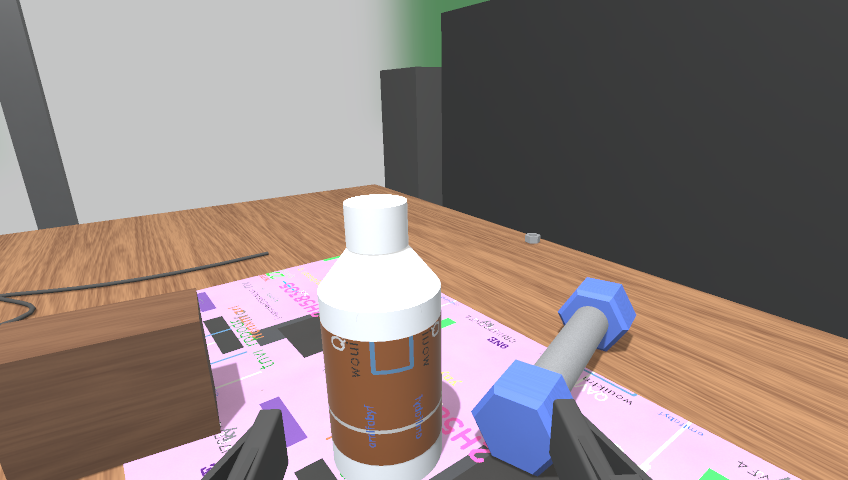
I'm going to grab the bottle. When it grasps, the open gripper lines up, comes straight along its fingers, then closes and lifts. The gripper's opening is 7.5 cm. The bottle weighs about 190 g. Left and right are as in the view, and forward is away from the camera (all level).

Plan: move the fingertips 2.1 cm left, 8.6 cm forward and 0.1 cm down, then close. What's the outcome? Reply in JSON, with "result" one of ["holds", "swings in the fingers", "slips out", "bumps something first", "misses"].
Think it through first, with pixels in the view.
Open fingertips: (295, 305) and (457, 300)
Their height above the table: 8.5 cm
Way in: clear.
The fingers overlap it by 2.6 cm from their tips.
Width at the pads: 5.5 cm
Once gripped, the pads press on it about 5° from head-on.
Weight: about 190 g
Center of mass: (383, 354)
The pads can hold that.
Answer: {"result": "holds"}
